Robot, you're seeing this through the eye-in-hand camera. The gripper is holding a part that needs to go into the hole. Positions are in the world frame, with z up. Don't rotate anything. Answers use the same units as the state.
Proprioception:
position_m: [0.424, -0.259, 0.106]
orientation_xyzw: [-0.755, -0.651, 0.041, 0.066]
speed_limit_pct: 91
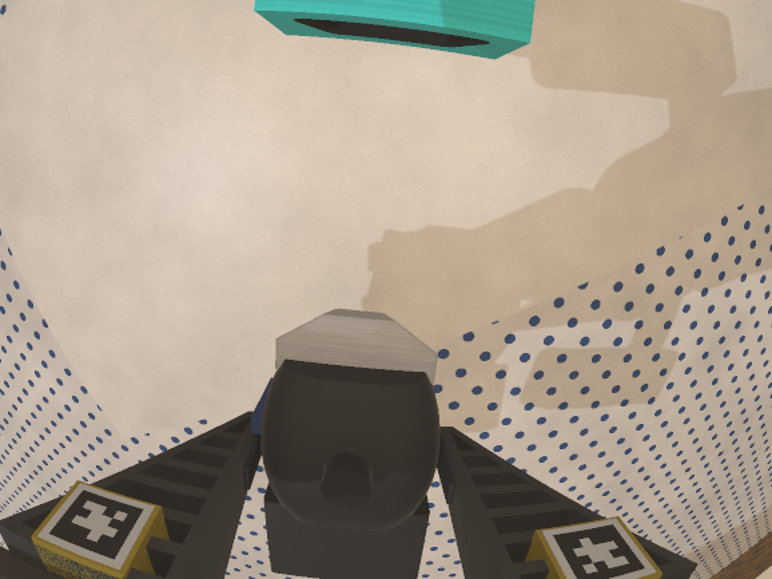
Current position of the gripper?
[0.424, -0.259, 0.106]

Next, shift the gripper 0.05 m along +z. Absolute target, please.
[0.424, -0.259, 0.156]
